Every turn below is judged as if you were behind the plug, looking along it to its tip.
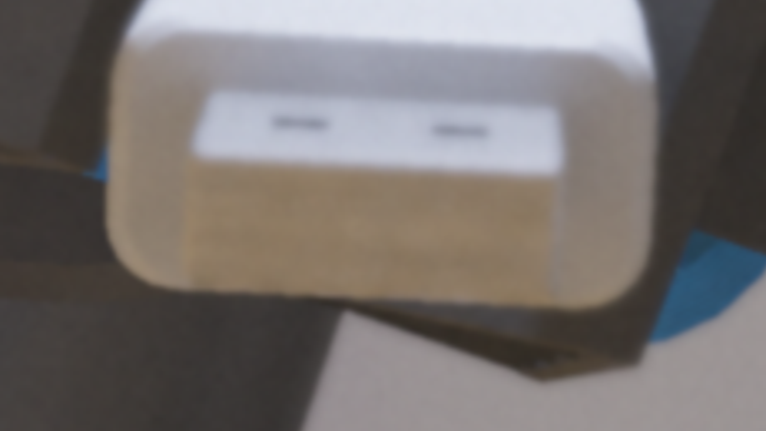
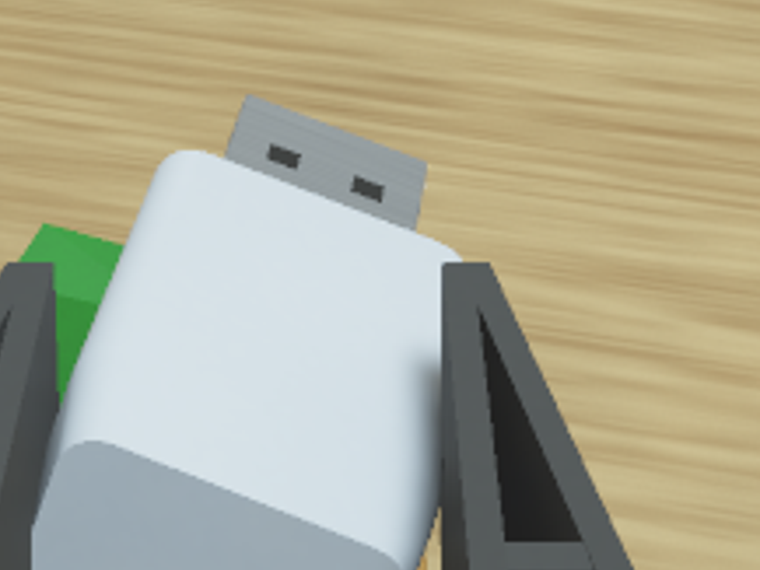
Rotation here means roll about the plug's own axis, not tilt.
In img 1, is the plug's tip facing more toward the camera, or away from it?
Toward
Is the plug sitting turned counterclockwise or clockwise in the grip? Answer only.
Clockwise
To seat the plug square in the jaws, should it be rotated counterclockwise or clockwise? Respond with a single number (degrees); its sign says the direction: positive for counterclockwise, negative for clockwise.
19
